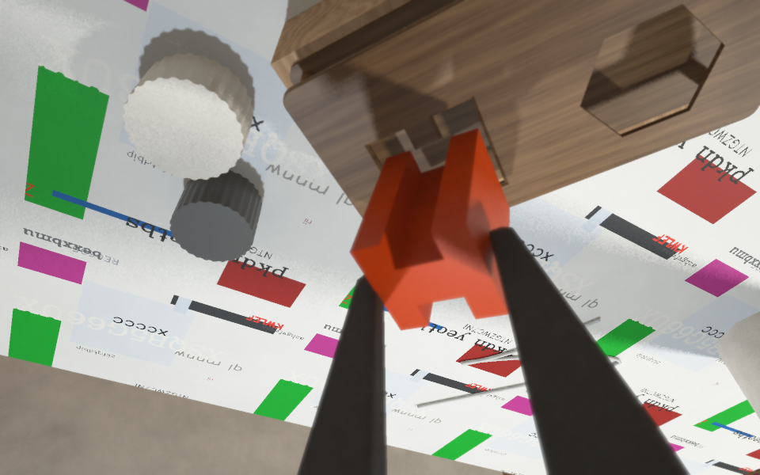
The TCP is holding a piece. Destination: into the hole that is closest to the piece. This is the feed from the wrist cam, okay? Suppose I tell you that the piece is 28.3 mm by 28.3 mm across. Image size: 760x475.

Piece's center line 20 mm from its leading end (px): (440, 225)
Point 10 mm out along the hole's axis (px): (443, 185)
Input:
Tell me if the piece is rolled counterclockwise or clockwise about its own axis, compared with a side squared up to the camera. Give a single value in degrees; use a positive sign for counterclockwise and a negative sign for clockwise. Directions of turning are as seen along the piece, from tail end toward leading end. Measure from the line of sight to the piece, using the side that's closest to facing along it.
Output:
30
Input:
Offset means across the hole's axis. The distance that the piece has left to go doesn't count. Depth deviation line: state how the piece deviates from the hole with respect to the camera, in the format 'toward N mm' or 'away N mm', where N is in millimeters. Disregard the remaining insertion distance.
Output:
away 2.4 mm
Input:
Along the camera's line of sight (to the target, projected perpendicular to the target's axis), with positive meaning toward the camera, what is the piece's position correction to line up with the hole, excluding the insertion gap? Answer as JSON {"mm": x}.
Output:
{"mm": 2.4}
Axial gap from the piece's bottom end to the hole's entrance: 6.6 mm
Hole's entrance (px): (439, 165)
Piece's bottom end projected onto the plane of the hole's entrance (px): (445, 170)
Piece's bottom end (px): (448, 183)
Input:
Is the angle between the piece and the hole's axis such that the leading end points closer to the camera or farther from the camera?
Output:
Farther
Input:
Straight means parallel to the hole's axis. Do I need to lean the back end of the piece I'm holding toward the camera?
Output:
No.
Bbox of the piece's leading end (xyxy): [390, 131, 506, 227]
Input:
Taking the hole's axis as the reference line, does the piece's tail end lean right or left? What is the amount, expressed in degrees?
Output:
13° left
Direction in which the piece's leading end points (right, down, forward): [0.21, -0.64, 0.74]
